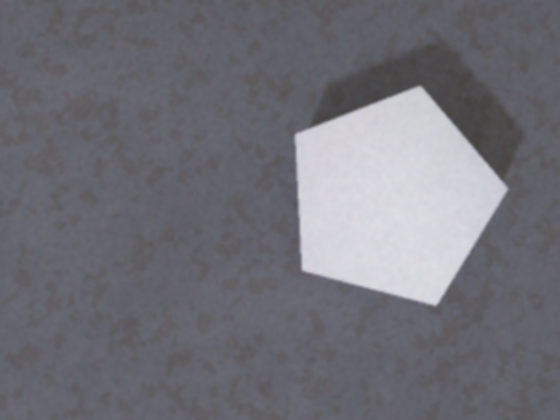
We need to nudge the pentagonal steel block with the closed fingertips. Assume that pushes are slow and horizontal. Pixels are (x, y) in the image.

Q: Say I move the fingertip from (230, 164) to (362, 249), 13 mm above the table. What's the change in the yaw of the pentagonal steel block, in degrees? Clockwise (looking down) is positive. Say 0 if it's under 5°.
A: -26
